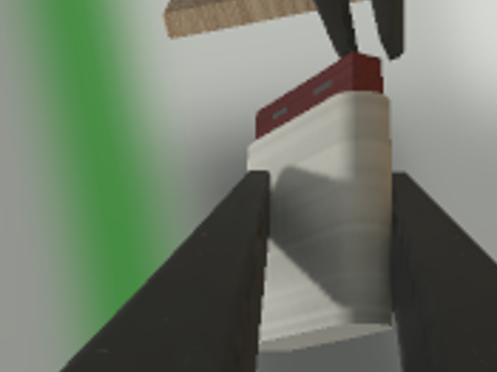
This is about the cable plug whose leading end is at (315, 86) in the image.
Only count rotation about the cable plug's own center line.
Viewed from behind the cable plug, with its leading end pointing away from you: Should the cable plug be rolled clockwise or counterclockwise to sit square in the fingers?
counterclockwise

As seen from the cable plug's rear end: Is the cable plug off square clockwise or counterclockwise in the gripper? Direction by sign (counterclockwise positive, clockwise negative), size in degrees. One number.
-30.9

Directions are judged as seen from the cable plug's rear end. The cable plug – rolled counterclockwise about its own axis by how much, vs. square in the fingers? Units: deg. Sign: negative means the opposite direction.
-30.9
